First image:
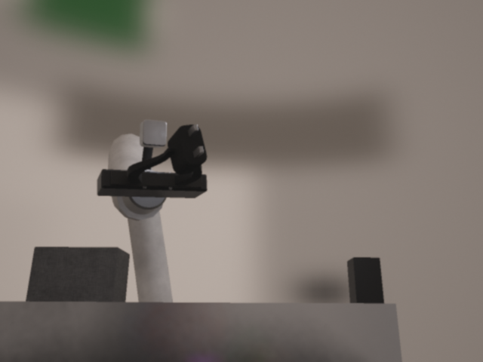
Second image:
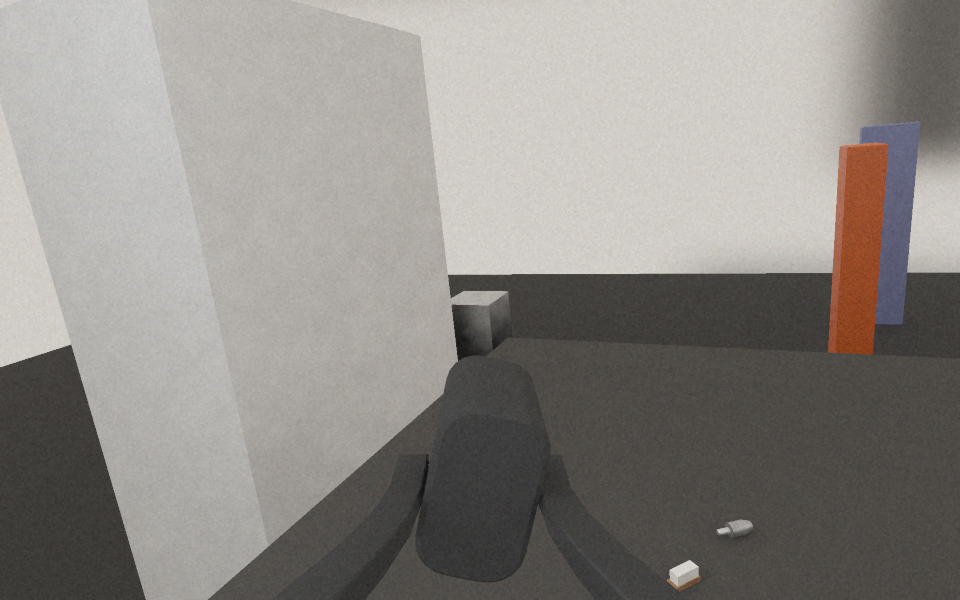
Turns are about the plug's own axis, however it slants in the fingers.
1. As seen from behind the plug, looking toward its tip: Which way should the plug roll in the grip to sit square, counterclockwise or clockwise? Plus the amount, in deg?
11.8° counterclockwise
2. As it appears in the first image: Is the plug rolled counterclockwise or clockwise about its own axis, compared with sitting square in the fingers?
counterclockwise
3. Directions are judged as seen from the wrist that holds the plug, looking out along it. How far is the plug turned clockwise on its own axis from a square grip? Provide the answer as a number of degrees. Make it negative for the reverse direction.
11.8
